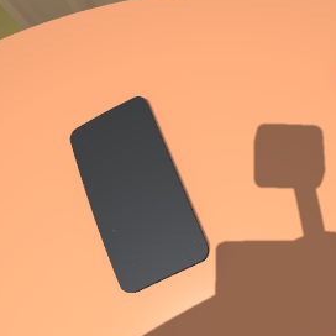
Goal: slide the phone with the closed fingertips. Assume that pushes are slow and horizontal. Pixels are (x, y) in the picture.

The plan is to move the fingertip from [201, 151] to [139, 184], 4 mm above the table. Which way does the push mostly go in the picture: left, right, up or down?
left

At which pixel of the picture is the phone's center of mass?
[132, 188]

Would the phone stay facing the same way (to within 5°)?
Yes.
